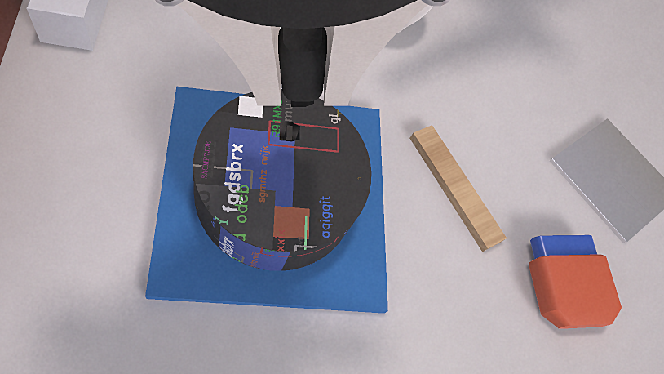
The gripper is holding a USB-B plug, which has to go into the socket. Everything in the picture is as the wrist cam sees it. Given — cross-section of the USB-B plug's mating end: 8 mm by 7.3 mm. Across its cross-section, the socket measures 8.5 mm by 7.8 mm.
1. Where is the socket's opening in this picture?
(289, 131)
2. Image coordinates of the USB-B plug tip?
(302, 95)
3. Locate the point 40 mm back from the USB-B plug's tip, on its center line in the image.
(302, 42)
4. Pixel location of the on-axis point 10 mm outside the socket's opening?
(293, 118)
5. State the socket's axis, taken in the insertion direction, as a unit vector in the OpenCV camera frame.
[-0.17, 0.42, 0.89]
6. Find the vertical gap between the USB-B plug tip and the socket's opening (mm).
34.6 mm
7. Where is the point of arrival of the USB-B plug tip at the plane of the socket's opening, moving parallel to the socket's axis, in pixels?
(287, 145)
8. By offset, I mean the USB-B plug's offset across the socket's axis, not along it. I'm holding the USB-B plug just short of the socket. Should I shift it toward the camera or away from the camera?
I should shift it away from the camera.
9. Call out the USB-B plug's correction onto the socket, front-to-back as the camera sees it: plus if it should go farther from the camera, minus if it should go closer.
+6.1 mm
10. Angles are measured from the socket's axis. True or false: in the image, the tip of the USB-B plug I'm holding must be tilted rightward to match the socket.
False
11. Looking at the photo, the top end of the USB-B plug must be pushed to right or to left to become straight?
right
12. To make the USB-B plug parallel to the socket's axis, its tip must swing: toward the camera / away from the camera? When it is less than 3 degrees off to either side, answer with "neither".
toward
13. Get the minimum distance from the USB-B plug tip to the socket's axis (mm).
6.2 mm
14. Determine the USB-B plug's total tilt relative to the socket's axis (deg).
17.1 degrees
